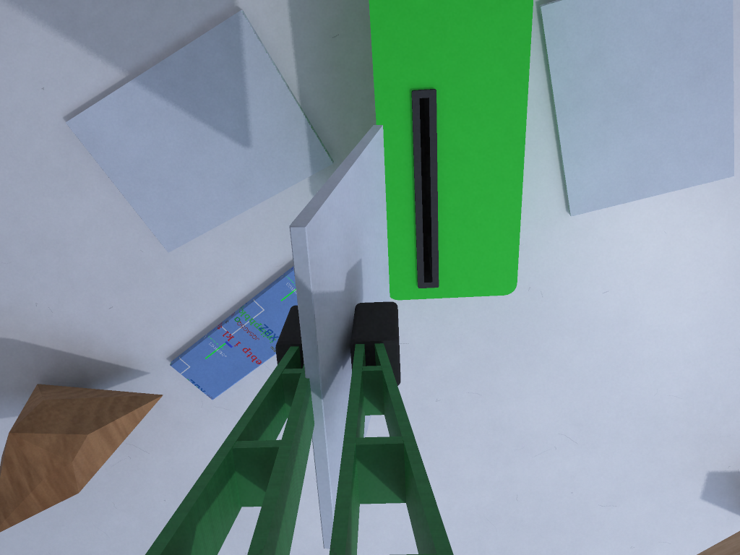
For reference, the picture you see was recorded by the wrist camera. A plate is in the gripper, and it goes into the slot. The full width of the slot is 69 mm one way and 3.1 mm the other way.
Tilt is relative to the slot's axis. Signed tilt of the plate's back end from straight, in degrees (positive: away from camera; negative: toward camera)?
-5°
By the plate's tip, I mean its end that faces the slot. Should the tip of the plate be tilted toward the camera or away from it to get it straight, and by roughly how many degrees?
Toward the camera, 5°
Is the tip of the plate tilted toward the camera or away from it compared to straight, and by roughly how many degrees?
Away from the camera, 5°
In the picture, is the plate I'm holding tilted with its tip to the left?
No
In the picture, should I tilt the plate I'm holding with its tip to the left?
Yes
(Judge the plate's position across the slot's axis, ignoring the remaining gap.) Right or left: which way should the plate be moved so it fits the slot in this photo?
right
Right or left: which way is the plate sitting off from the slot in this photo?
left
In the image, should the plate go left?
No
